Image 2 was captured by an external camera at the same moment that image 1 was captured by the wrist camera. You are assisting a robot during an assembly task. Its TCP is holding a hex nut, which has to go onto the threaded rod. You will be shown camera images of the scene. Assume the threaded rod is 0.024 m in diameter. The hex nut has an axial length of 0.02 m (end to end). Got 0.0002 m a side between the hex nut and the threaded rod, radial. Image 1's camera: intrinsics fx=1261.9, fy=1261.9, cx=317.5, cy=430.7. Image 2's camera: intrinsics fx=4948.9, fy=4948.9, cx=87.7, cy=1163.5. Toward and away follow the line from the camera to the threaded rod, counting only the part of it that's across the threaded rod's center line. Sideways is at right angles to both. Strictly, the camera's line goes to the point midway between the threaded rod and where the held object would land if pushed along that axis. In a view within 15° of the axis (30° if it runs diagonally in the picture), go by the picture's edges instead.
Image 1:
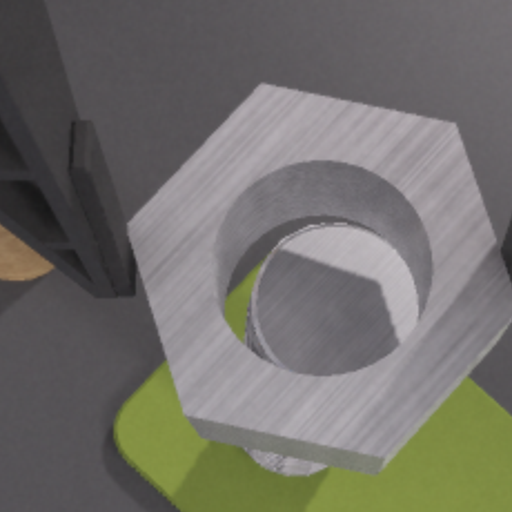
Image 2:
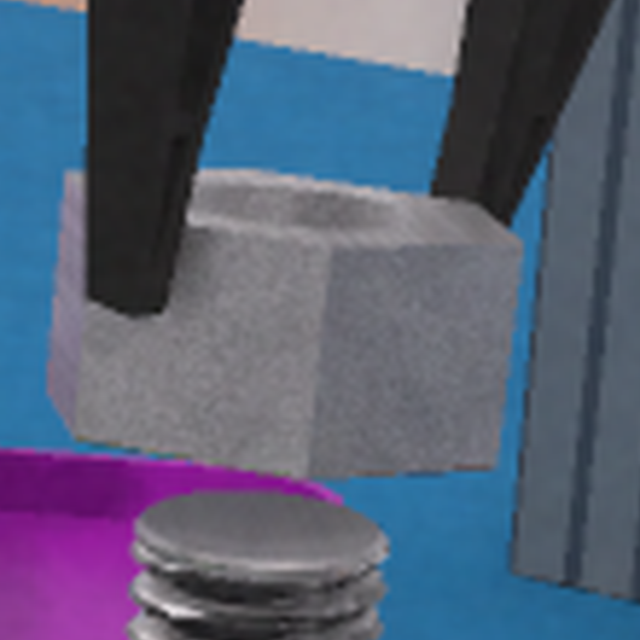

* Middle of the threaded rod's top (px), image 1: [338, 305]
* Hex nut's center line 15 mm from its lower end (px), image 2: [284, 266]

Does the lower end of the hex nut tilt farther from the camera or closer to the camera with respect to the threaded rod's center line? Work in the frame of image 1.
Farther

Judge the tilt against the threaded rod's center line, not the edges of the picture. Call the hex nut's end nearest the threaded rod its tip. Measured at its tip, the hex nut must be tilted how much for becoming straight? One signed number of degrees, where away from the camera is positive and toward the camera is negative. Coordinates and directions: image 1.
-3.4°

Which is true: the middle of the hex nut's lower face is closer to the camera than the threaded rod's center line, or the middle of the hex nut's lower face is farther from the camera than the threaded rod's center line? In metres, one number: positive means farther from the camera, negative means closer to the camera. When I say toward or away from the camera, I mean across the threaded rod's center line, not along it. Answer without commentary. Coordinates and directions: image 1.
-0.003
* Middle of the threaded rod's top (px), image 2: [261, 525]

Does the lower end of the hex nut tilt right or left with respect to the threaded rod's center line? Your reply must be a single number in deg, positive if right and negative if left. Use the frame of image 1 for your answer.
+4.1

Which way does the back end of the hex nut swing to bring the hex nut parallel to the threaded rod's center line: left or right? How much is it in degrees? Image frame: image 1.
4.1° right
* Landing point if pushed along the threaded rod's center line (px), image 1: [316, 323]
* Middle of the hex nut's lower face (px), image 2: [266, 431]
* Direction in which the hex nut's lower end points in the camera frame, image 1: [0.00, 0.13, 0.99]
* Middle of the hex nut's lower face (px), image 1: [321, 308]

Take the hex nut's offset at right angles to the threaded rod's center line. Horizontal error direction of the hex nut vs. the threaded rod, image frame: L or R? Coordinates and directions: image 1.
L
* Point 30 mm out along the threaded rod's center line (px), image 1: [367, 234]
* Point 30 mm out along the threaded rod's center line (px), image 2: [286, 199]
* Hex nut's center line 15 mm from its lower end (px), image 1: [321, 279]
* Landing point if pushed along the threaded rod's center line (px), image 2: [260, 512]

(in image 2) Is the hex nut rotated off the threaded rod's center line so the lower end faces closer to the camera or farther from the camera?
Closer

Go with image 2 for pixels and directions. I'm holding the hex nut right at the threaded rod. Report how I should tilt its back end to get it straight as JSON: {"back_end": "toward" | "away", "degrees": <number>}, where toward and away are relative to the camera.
{"back_end": "toward", "degrees": 5.1}
